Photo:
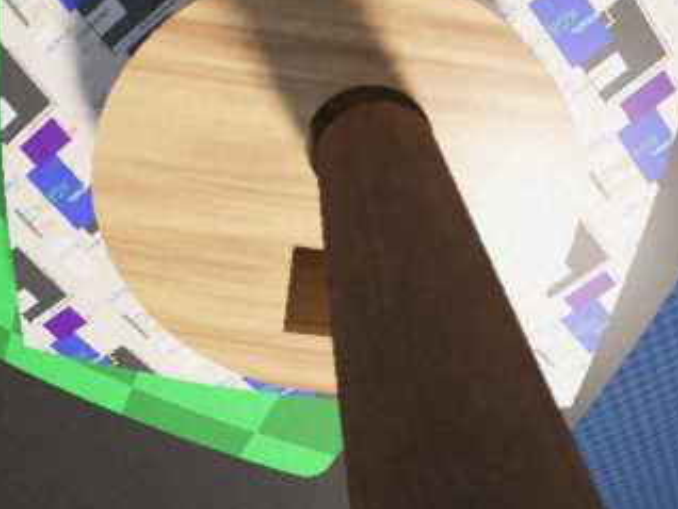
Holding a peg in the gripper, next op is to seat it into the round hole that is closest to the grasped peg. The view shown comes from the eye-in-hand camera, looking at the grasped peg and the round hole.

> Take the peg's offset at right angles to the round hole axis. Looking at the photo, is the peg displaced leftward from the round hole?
No
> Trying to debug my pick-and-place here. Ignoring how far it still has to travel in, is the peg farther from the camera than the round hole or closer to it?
Farther
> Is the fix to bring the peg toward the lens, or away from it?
Toward the lens, 1.9 mm.
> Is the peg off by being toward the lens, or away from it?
Away from the lens, 1.9 mm.
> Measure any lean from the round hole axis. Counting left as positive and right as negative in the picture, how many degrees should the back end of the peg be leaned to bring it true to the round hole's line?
3.8°
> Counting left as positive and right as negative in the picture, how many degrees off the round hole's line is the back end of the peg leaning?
-3.8°
